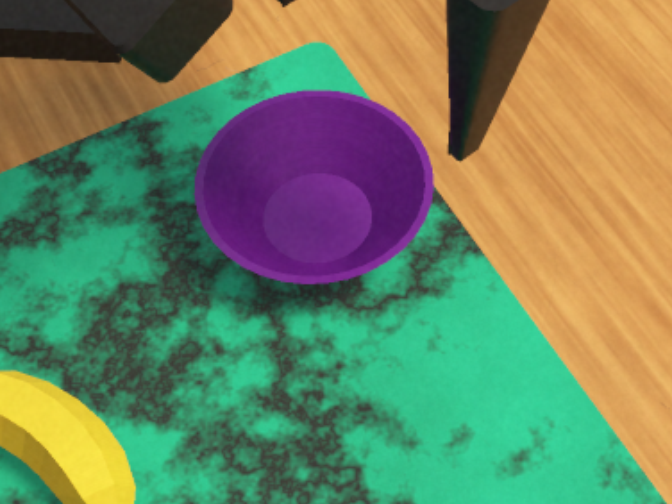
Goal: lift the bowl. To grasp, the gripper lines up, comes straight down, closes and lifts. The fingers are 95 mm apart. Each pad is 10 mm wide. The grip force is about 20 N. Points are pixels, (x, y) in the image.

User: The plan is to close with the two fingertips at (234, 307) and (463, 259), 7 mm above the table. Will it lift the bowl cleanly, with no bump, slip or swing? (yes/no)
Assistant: no
